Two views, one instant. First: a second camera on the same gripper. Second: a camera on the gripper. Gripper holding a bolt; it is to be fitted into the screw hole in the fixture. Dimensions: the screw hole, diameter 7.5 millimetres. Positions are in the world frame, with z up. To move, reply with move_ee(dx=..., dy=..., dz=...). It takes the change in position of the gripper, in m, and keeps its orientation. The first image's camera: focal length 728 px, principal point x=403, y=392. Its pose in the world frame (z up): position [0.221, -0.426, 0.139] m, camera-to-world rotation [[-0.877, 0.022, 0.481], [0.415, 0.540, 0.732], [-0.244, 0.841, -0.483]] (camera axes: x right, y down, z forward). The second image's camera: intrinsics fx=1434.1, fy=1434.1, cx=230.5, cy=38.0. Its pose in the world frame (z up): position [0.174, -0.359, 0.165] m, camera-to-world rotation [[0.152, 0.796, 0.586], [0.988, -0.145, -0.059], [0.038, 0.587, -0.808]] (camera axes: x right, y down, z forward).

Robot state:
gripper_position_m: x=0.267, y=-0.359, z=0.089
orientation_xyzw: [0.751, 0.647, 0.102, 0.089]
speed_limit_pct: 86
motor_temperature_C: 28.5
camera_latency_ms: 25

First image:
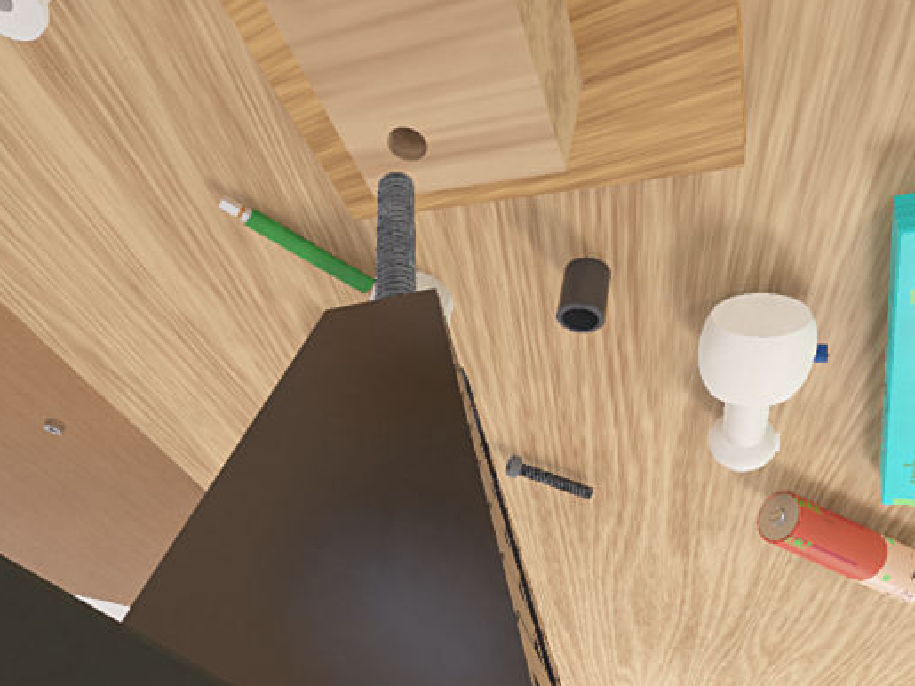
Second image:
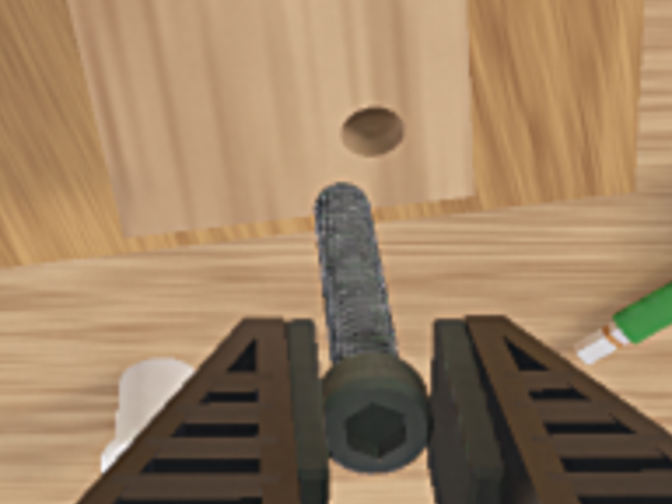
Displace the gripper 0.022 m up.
move_ee(dx=0.000, dy=0.000, dz=0.022)
